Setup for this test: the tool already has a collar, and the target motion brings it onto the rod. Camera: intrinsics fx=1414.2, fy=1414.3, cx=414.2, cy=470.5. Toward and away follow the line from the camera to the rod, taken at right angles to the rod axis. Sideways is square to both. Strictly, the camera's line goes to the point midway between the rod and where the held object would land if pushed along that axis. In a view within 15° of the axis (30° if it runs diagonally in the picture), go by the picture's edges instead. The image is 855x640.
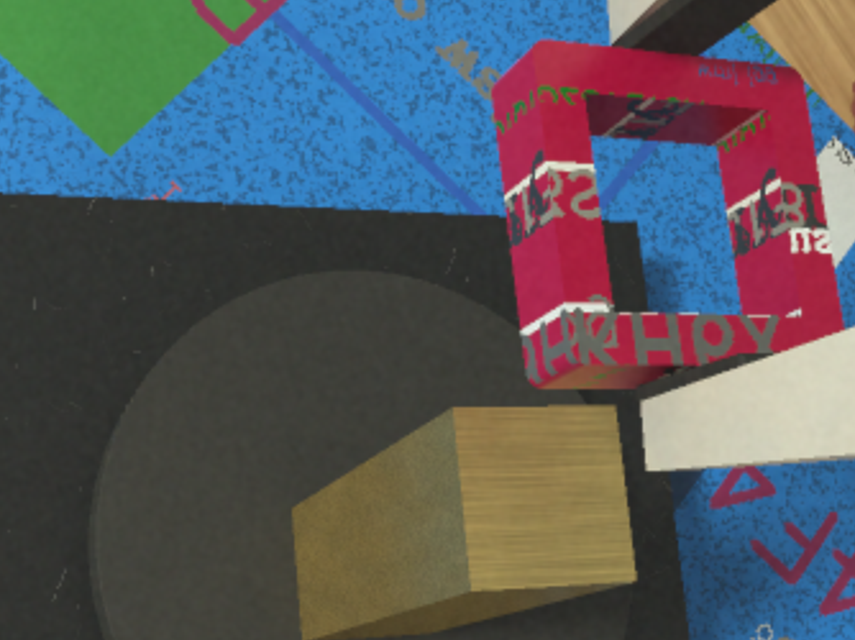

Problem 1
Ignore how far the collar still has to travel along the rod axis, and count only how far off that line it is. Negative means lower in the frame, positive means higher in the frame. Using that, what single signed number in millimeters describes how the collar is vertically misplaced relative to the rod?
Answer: +17.7 mm

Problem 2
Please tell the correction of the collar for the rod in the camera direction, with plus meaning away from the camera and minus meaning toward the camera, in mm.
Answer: -10.2 mm

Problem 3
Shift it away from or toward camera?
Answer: Toward

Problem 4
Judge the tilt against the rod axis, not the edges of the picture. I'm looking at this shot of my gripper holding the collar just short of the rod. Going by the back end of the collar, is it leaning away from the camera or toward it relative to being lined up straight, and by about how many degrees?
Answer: Away from the camera, 3°

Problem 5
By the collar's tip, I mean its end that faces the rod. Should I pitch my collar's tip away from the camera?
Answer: Yes.

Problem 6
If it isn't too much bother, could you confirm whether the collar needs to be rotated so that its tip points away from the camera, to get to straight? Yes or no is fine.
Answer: Yes
